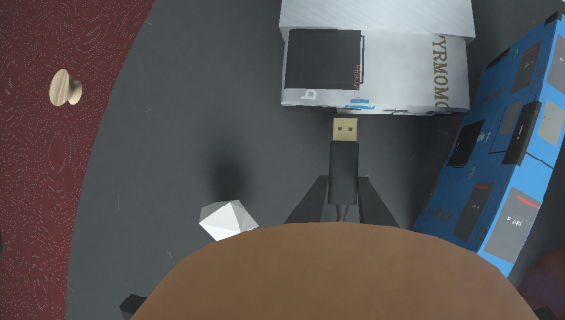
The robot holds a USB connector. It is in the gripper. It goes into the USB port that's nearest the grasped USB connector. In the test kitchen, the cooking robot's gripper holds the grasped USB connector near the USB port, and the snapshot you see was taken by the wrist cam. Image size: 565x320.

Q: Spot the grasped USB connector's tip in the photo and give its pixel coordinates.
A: (345, 118)
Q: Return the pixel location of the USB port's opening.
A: (348, 108)
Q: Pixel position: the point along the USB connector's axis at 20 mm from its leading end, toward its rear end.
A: (344, 156)
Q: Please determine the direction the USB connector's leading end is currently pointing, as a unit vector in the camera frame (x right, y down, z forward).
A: [0.04, -0.99, 0.10]
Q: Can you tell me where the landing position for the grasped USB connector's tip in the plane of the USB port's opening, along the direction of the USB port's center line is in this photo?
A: (345, 108)
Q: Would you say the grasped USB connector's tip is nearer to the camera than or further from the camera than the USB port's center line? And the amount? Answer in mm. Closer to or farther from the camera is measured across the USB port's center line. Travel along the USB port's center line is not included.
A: Can't tell exactly from this view: somewhere between 9.0 mm nearer and 3.0 mm further. A closer look or another angle would help.
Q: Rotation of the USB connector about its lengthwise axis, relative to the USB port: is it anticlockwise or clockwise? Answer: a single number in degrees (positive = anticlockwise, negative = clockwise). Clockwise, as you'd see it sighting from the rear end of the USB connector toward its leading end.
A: 0
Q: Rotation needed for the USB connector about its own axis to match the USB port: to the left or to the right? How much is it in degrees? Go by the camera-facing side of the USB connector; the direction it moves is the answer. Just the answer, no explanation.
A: 0°
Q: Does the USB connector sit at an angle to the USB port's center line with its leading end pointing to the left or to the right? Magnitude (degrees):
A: 0°
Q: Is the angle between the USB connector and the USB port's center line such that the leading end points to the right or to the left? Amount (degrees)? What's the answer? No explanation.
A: 0°
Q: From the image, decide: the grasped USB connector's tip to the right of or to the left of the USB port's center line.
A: Left
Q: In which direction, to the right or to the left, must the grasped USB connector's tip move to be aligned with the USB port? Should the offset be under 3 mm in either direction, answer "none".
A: none
